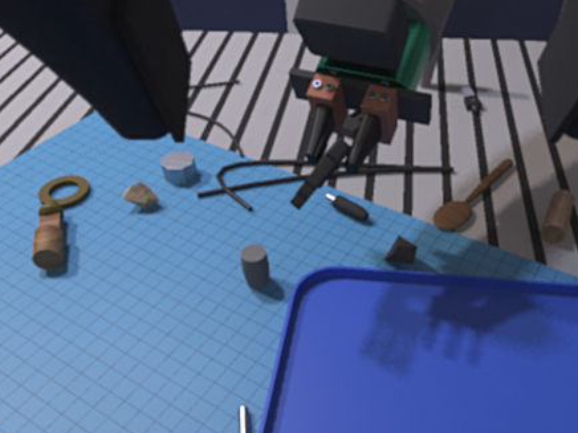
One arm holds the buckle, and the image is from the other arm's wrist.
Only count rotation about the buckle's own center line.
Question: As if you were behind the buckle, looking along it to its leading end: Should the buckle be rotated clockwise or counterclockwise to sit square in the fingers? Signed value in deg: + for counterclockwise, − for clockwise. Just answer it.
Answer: -30
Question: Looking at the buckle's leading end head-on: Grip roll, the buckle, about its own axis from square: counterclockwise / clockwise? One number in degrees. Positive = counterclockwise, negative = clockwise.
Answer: -30
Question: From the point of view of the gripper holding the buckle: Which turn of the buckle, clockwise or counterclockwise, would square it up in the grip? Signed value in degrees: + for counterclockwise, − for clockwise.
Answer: -30
